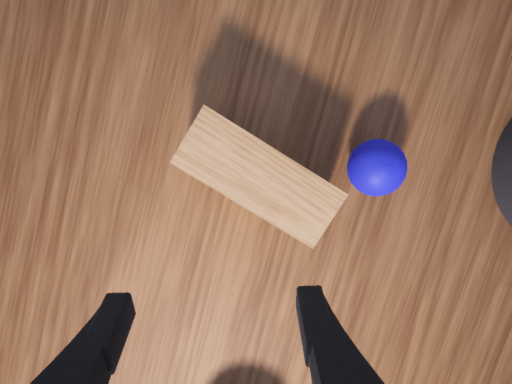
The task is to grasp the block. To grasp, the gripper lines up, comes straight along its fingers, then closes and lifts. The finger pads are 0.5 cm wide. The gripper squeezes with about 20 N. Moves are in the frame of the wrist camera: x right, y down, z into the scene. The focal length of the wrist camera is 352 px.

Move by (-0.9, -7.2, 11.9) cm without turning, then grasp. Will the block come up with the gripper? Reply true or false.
false

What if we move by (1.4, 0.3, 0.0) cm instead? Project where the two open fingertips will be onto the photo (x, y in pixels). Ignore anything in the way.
(191, 313) and (353, 307)

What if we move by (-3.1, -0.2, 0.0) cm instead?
(7, 295) and (170, 289)

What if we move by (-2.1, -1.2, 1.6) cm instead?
(83, 245) and (219, 240)
